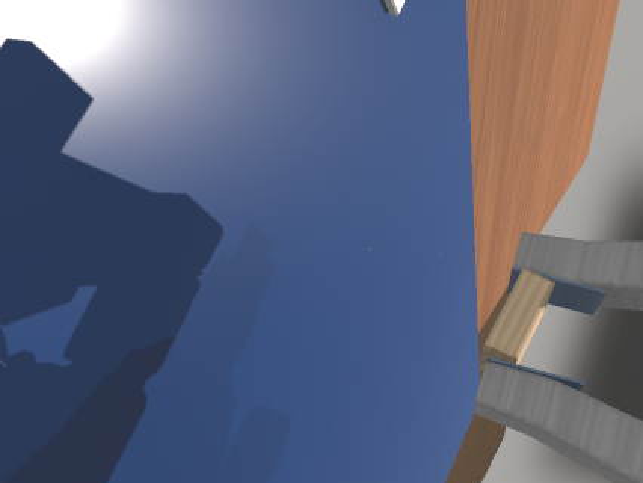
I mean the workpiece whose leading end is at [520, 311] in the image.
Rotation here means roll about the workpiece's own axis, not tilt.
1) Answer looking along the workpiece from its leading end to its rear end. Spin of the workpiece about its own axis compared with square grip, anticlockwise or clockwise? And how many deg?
clockwise, 11°
